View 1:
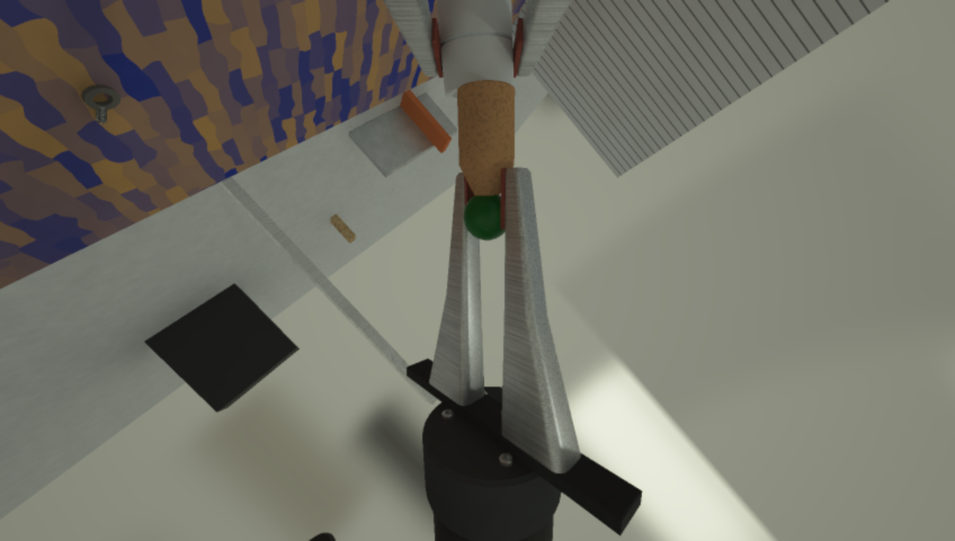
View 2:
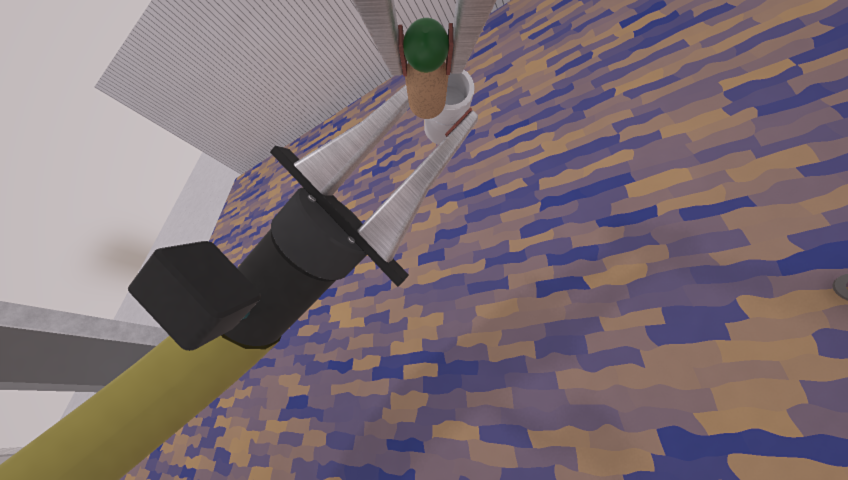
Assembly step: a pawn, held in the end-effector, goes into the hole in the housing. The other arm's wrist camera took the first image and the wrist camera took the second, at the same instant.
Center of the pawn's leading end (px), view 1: (485, 89)
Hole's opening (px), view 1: (479, 93)
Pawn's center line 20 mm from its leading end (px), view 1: (486, 154)
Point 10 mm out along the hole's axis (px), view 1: (481, 123)
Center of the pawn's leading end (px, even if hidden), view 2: (427, 101)
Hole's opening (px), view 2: (450, 86)
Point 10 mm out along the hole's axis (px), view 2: (452, 73)
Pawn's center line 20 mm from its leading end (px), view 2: (426, 78)
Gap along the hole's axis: 1.2 mm
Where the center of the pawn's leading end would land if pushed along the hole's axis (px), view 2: (427, 102)
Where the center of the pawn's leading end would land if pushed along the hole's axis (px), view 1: (485, 85)
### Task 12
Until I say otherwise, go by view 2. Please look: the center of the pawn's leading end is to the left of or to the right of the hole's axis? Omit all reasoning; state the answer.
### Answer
Left
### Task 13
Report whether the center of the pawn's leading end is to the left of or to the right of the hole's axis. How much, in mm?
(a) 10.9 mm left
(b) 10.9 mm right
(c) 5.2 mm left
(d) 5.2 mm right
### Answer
a
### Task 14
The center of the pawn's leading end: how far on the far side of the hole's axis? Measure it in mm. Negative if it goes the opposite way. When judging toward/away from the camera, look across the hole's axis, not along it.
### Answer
-10.2
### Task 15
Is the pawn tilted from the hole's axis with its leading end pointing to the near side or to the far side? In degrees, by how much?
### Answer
6.7° to the far side
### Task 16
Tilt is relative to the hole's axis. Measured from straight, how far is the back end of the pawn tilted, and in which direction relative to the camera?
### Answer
6.7°, toward the camera
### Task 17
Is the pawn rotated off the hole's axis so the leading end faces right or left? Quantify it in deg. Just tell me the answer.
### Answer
1.7° right
